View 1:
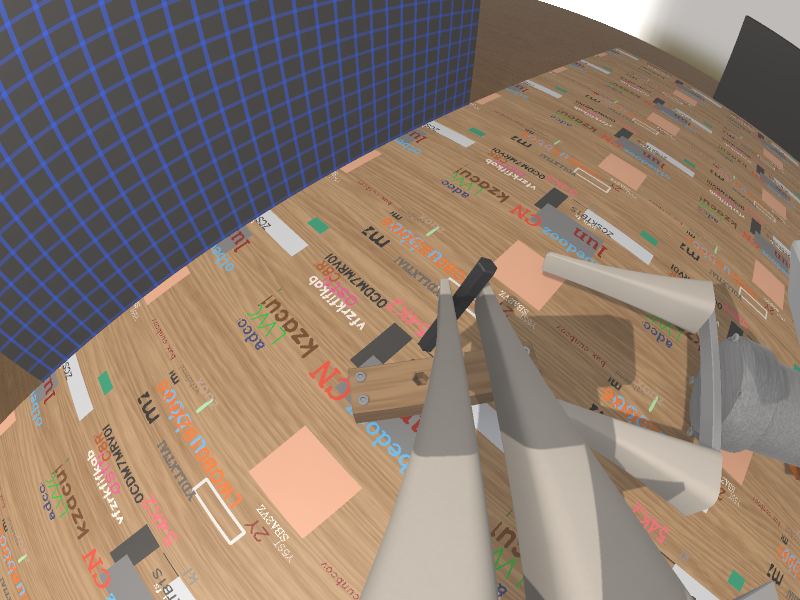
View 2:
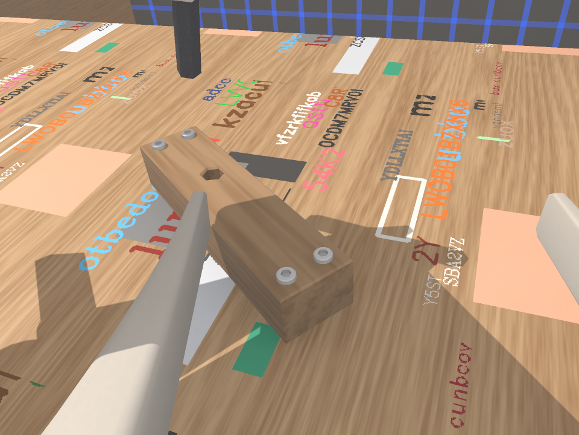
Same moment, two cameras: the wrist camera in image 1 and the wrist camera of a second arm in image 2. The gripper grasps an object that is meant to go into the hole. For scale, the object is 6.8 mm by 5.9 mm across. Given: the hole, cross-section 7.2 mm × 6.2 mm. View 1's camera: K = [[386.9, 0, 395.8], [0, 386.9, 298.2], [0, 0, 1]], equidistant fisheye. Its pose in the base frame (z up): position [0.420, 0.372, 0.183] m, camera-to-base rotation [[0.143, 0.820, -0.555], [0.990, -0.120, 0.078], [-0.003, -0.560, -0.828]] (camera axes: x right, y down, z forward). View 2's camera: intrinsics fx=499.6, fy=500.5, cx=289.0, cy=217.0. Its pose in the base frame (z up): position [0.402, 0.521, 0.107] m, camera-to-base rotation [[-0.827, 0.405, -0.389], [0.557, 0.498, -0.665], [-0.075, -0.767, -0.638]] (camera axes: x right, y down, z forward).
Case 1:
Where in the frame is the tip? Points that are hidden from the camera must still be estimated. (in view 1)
(425, 345)
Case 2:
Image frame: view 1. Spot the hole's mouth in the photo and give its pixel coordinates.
(420, 378)
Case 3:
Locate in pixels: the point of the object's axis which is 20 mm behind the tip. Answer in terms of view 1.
(447, 317)
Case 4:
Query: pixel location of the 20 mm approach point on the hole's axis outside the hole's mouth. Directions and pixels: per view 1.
(423, 359)
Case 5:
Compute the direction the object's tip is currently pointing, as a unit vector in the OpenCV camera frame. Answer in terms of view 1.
[-0.32, 0.57, 0.75]
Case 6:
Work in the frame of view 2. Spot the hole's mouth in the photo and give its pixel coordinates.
(212, 173)
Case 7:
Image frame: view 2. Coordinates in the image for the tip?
(189, 72)
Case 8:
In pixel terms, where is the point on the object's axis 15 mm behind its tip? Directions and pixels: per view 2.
(186, 25)
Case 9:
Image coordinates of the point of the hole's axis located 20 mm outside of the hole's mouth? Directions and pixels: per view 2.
(201, 117)
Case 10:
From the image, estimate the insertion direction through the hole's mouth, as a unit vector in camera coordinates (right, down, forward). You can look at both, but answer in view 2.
[0.08, 0.77, 0.64]
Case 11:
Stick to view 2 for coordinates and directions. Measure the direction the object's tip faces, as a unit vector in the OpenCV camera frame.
[-0.12, 0.56, 0.82]
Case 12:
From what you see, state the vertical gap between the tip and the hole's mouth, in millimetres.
34.5
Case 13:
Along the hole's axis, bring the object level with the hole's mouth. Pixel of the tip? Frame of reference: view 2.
(210, 173)
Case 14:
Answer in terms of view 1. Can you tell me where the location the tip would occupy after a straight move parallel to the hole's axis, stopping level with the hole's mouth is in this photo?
(421, 379)
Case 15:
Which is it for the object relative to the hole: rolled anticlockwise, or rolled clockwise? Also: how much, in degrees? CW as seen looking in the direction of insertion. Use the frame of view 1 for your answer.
9° clockwise
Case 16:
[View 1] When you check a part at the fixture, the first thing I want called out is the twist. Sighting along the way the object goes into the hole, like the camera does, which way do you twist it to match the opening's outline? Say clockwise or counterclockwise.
counterclockwise
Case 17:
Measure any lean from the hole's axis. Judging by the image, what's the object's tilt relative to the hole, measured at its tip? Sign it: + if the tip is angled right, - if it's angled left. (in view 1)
-18°
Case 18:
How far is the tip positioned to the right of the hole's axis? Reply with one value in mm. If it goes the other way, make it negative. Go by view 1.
0.2
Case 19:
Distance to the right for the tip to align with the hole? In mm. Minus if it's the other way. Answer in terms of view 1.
-0.2
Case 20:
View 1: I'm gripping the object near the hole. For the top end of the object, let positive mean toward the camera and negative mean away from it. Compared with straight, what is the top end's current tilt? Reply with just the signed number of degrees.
-6
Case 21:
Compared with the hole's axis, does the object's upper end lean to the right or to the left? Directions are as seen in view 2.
Right
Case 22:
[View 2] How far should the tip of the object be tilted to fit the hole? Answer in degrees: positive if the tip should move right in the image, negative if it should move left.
+7°
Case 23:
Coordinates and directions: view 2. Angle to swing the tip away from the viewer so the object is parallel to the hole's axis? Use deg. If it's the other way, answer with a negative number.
-18
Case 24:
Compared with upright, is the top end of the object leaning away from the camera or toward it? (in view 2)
toward
